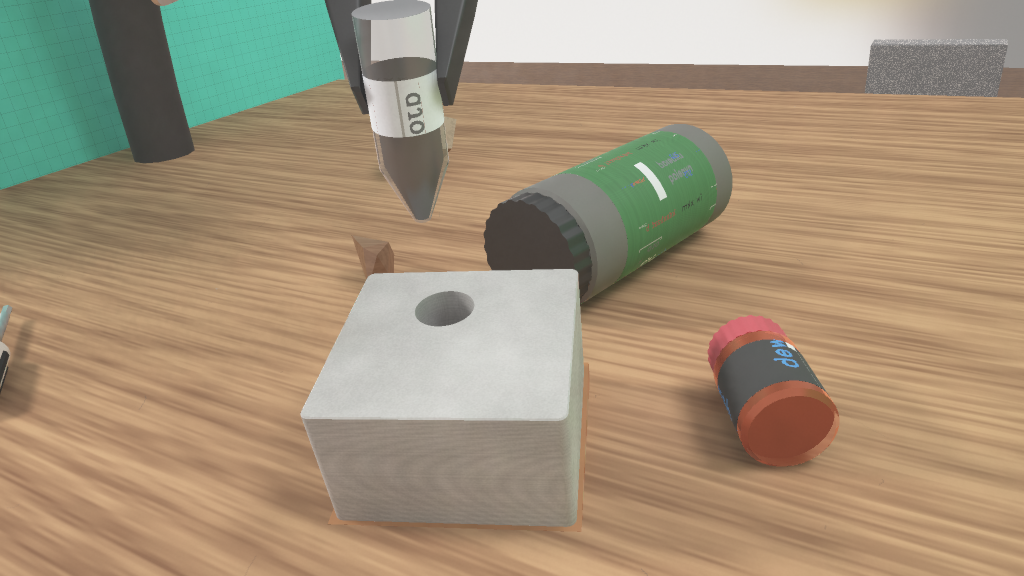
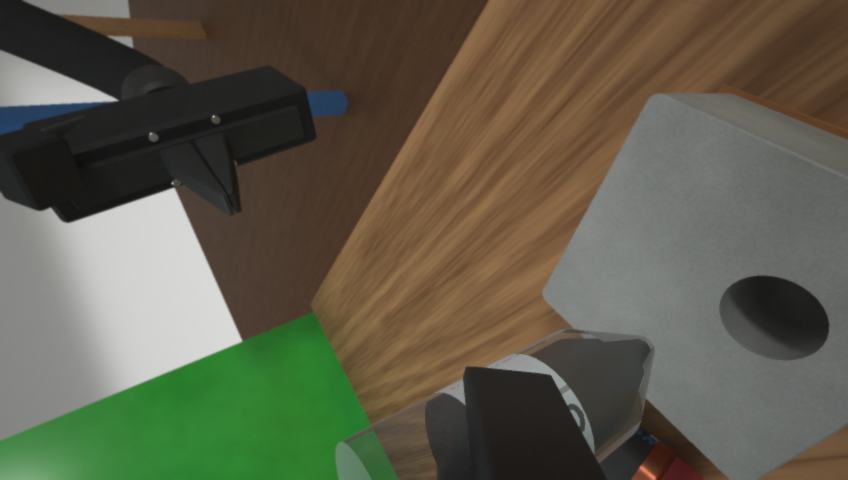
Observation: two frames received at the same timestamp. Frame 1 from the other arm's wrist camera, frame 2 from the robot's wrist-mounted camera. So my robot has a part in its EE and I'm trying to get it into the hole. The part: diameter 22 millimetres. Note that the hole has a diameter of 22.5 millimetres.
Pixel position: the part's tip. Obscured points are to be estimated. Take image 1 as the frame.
(422, 218)
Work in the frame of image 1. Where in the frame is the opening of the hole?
(444, 308)
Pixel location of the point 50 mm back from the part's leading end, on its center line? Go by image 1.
(400, 67)
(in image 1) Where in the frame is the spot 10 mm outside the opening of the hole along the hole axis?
(440, 286)
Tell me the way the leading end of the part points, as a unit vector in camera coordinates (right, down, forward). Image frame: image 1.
[0.06, 0.82, 0.56]
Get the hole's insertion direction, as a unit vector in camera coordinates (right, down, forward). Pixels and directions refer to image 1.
[0.10, 0.83, 0.56]
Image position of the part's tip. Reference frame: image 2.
(642, 347)
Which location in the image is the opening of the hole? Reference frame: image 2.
(769, 317)
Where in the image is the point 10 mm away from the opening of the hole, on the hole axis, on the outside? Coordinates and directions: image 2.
(754, 329)
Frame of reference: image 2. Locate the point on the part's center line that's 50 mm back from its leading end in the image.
(464, 462)
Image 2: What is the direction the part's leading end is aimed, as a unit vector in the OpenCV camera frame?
[0.83, -0.22, 0.52]
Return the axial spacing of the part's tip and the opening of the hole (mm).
44 mm
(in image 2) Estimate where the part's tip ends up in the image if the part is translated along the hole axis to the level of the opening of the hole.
(726, 294)
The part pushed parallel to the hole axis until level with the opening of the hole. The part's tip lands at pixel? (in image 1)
(443, 325)
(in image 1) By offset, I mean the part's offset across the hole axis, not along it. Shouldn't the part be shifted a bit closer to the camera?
No
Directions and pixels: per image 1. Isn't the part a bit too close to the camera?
Yes
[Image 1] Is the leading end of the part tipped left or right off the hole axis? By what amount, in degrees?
left, 2 deg
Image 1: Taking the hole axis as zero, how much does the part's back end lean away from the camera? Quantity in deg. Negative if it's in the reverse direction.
-1
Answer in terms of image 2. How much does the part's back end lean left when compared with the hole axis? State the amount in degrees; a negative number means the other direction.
1
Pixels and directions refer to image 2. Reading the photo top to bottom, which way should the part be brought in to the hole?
Toward the bottom
